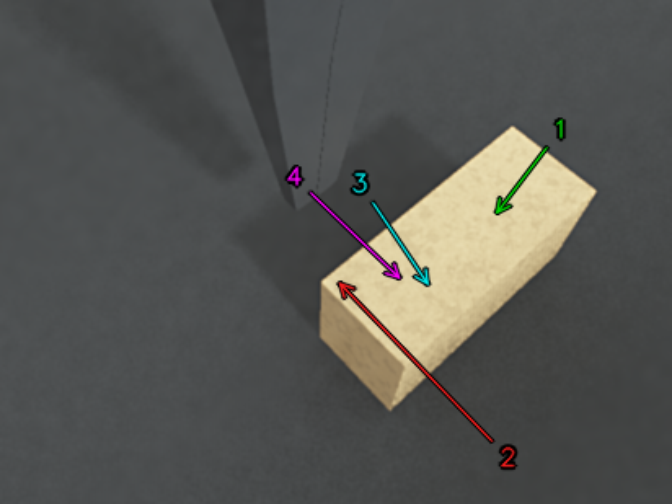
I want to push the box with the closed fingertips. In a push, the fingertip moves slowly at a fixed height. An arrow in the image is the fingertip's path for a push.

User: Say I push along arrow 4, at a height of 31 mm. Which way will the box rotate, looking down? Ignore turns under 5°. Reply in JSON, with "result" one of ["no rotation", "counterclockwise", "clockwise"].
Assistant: {"result": "counterclockwise"}
